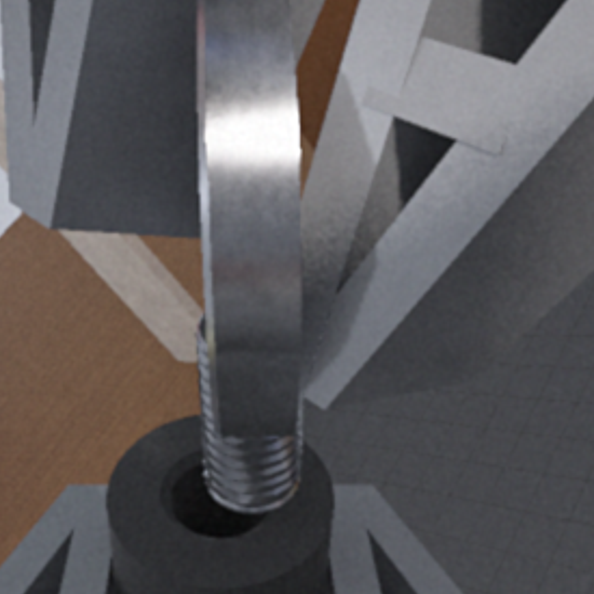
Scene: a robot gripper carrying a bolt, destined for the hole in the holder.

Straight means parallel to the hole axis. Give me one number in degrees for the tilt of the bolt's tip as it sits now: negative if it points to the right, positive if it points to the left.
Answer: -2°
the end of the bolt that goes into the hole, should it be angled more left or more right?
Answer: left
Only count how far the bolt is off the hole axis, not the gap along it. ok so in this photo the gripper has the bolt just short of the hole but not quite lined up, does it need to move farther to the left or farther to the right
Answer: farther to the left
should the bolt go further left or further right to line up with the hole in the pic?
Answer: further left
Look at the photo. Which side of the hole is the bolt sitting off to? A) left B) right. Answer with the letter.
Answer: B
